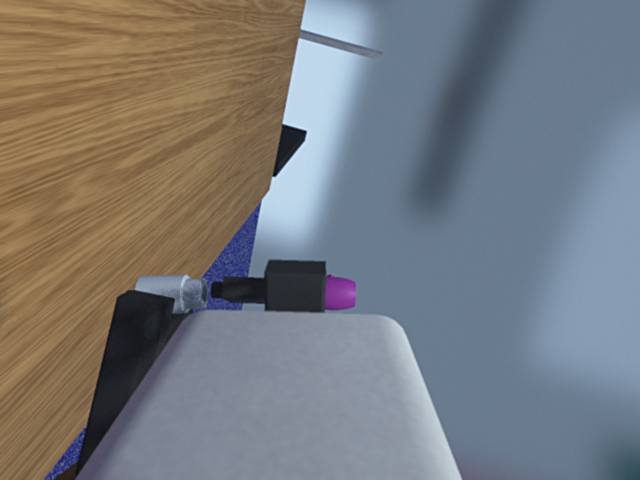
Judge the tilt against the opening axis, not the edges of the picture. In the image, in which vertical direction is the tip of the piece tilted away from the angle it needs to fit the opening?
Up
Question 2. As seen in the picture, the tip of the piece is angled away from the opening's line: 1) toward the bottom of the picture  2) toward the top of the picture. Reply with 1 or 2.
2
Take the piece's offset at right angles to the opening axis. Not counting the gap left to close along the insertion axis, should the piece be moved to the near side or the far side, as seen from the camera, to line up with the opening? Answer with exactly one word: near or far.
far
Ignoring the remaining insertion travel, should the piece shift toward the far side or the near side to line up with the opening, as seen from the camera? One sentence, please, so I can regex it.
It should shift toward the far side.
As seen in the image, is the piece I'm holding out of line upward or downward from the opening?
upward
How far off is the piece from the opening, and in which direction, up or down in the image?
1.3 mm up
